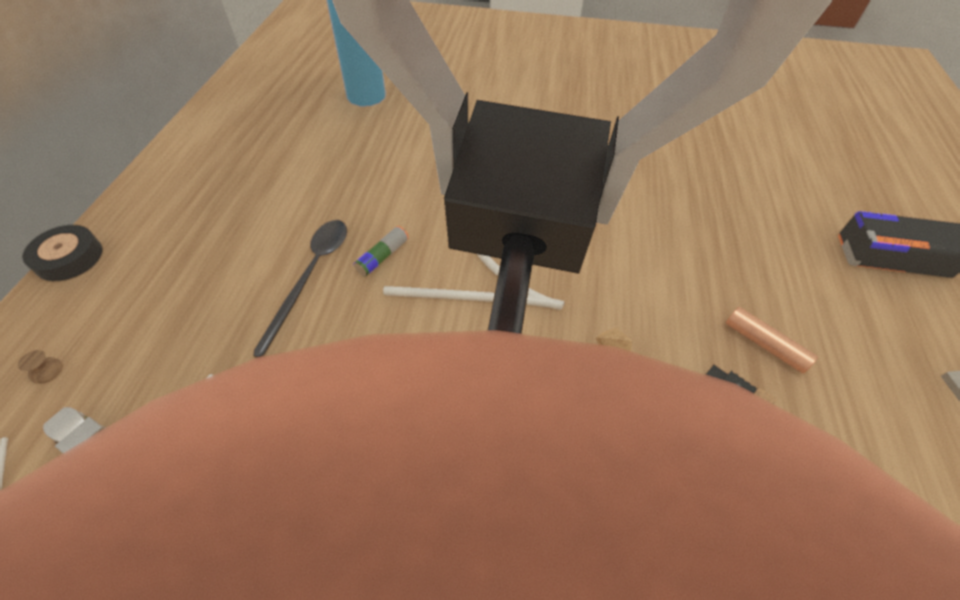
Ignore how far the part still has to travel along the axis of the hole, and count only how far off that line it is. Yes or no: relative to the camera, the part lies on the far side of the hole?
No
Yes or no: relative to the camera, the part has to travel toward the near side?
No
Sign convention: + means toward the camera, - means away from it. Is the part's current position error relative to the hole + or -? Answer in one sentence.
The error is +.
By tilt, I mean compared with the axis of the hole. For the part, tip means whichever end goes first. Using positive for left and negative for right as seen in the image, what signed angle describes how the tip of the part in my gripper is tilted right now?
3°
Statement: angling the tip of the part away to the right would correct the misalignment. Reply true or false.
true
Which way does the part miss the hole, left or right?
left
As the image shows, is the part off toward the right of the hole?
No
